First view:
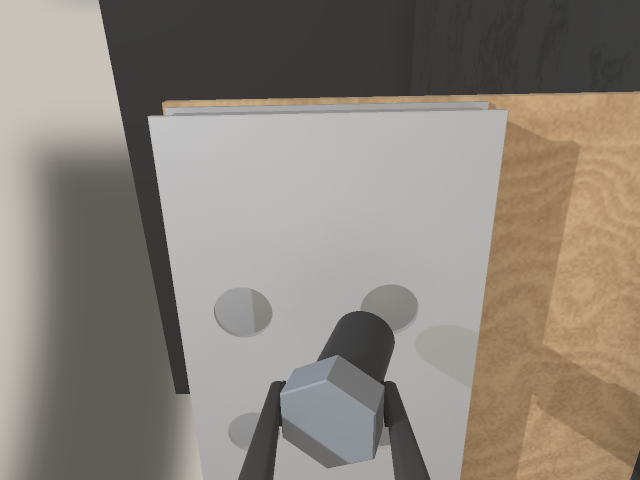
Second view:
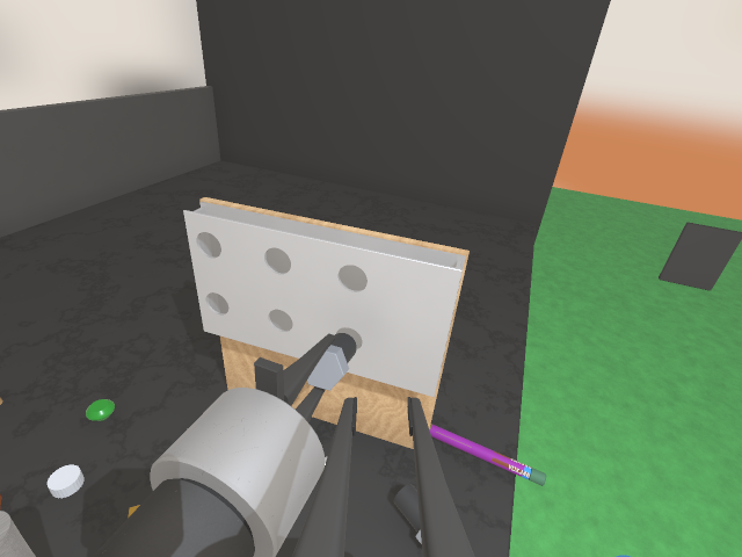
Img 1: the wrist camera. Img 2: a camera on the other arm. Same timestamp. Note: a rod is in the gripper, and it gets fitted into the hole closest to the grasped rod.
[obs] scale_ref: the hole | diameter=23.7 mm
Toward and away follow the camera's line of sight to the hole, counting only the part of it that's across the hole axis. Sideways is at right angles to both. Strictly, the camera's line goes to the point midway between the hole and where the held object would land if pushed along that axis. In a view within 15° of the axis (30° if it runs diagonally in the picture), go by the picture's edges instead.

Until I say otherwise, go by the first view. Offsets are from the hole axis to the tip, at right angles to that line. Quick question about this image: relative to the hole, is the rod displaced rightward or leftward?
It's displaced leftward.

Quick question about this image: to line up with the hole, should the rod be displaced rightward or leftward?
It should be displaced rightward.

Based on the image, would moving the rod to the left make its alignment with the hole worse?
Yes

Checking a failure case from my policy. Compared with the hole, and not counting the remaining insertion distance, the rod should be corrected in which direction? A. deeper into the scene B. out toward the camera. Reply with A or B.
A

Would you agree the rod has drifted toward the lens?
Yes

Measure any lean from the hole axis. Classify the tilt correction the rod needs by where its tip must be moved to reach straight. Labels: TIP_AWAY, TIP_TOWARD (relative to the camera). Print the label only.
TIP_TOWARD

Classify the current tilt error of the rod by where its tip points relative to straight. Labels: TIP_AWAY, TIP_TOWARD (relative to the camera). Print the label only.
TIP_AWAY

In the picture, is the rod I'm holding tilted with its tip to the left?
No
